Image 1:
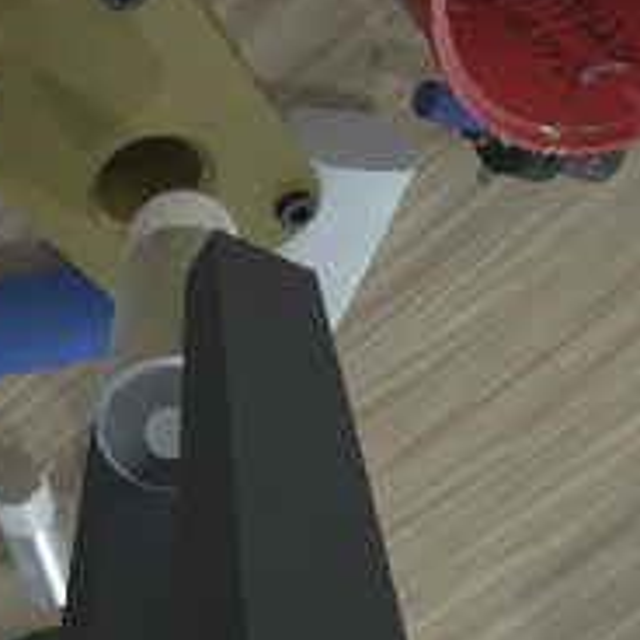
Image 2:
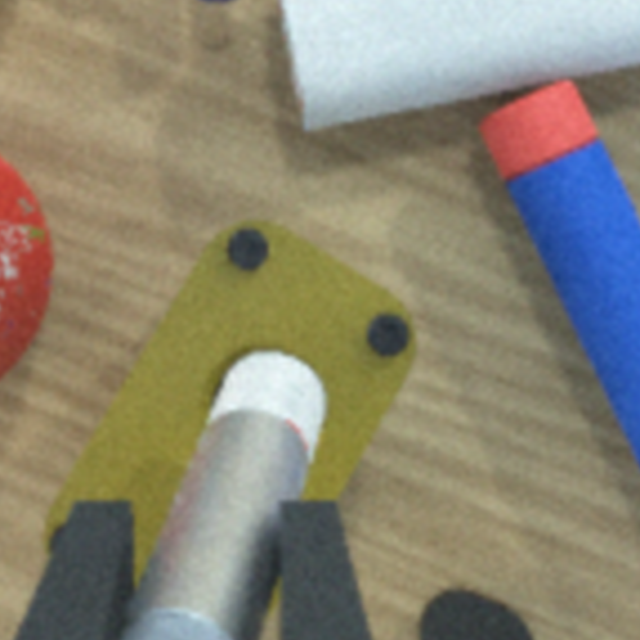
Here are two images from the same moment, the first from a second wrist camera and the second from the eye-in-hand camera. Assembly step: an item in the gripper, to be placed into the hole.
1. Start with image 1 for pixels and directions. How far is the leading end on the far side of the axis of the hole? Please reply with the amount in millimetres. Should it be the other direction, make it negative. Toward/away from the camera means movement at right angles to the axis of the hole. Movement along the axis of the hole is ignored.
3.0
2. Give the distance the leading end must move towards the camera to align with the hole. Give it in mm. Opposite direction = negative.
3.0
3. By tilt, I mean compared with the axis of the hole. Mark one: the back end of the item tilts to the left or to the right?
left
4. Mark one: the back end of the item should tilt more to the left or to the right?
right
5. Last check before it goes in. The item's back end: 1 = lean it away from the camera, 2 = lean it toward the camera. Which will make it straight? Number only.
1
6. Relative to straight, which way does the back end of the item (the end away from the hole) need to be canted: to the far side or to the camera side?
Far side
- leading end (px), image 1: (183, 241)
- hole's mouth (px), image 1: (152, 188)
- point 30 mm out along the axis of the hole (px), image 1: (226, 348)
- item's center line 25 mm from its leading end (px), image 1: (178, 319)
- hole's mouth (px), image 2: (263, 410)
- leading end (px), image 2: (274, 397)
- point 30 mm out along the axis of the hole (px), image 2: (263, 436)
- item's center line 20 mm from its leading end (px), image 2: (243, 486)
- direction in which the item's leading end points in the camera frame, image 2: [0.20, -0.34, 0.92]
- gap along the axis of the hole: 8.4 mm
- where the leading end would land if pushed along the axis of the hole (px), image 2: (274, 391)
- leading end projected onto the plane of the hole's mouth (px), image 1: (164, 200)
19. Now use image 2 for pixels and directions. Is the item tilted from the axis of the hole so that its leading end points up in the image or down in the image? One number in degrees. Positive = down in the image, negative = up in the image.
-27
